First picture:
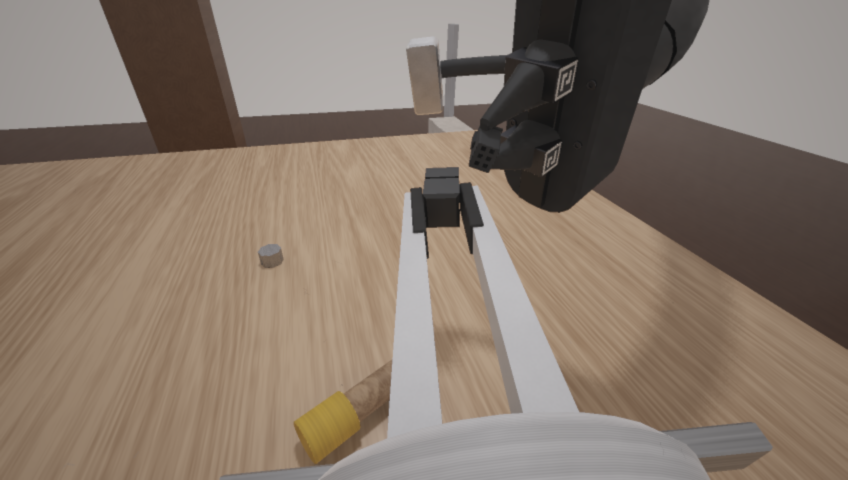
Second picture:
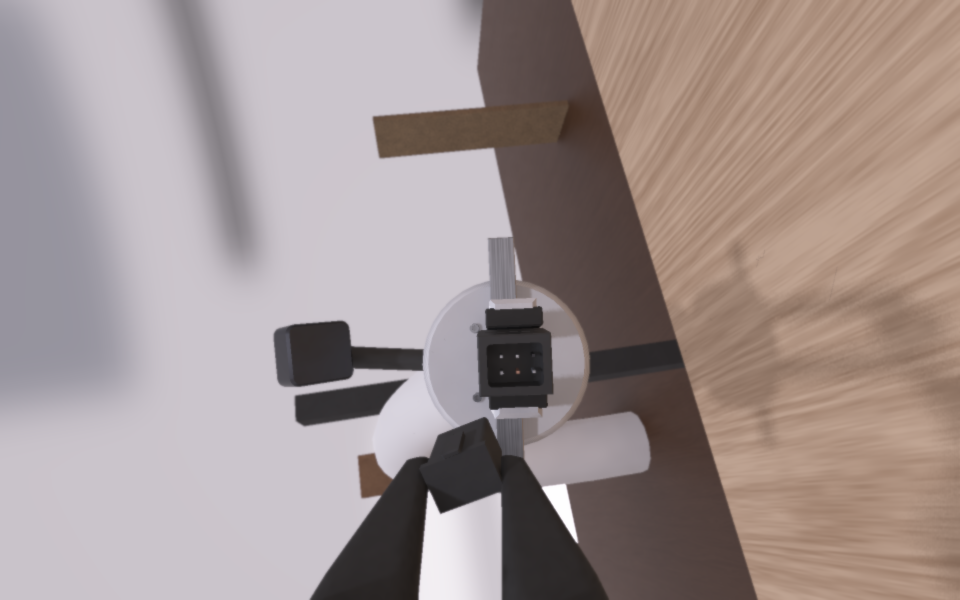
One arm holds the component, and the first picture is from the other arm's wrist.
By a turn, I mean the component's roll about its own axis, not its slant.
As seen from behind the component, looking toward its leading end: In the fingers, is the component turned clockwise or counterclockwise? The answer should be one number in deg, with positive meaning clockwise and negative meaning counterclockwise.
-20
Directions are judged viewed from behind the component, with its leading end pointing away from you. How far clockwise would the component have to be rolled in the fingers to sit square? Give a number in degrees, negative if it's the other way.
20
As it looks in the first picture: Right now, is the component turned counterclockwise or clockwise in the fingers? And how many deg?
clockwise, 20°
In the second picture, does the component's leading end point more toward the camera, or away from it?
away
